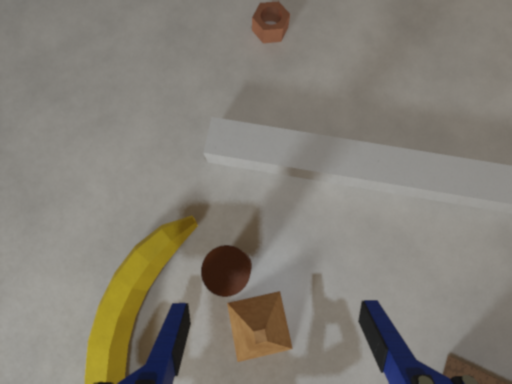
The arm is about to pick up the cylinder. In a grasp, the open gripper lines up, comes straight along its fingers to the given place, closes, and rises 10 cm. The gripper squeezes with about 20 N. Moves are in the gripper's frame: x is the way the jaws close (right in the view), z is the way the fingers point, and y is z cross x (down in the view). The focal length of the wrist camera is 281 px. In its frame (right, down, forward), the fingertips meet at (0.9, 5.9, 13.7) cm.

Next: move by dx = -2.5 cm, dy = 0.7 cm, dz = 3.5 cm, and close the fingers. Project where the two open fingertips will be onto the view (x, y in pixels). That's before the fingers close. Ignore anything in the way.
(161, 279) and (297, 277)

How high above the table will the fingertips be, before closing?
6.0 cm

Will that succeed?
Yes
